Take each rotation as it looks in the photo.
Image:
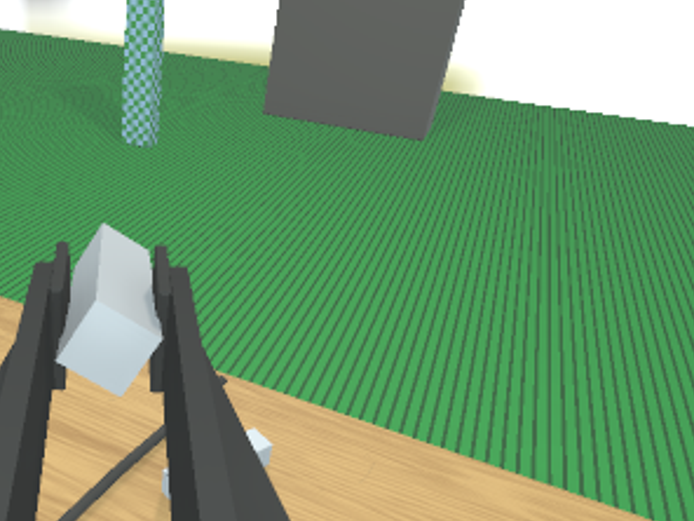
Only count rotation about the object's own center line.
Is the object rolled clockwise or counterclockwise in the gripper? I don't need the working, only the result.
Clockwise
